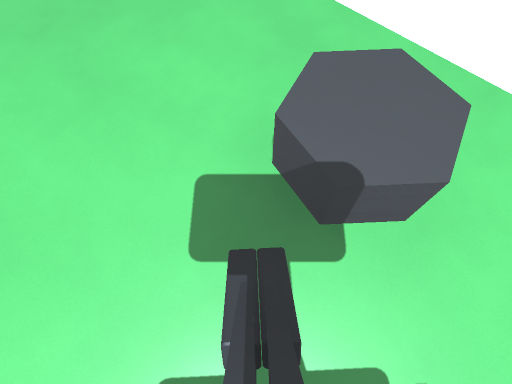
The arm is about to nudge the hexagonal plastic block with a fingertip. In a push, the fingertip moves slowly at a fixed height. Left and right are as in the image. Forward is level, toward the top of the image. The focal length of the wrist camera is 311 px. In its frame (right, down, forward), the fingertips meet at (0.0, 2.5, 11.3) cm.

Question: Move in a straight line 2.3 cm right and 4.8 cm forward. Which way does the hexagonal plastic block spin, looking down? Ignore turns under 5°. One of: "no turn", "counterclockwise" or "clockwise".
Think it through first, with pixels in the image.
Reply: The push goes from (257, 259) to (310, 149).
In the image, it goes mostly up.
The center of mass is at (360, 137). Projected to the push's height, it's at (357, 142).
The push's line passes left of the center of mass.
Pushing up, left of the center of mass, turns it clockwise.
Answer: clockwise
